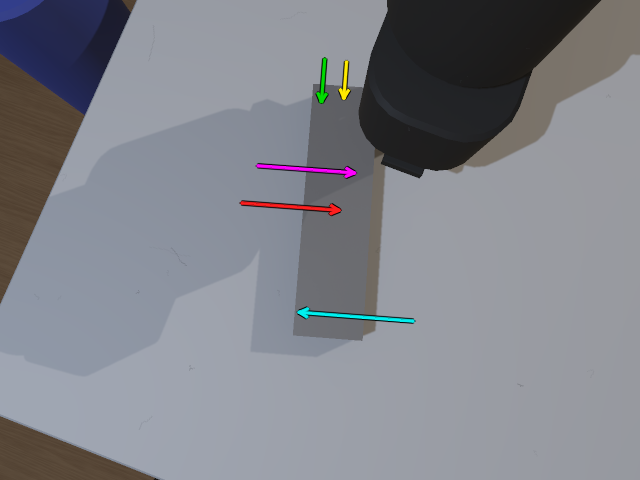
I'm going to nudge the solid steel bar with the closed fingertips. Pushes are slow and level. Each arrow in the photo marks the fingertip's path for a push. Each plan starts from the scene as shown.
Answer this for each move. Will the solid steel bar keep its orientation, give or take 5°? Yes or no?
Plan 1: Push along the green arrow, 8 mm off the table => Yes
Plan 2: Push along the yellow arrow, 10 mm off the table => Yes
